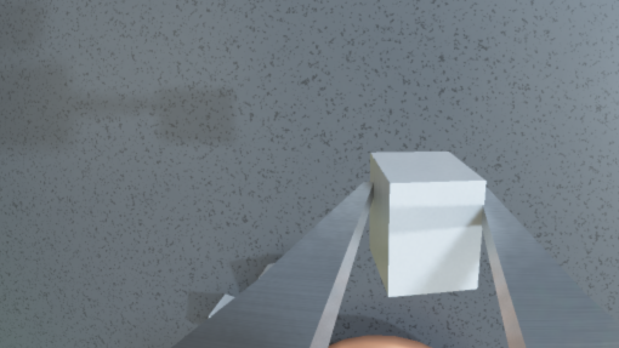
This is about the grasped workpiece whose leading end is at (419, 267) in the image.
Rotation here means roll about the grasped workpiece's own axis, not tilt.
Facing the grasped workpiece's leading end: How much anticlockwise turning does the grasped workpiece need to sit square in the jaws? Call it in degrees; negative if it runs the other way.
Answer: 15
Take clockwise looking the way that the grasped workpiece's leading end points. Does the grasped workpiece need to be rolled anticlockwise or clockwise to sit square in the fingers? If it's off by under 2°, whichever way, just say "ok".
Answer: clockwise
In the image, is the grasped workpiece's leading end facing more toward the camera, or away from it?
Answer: away
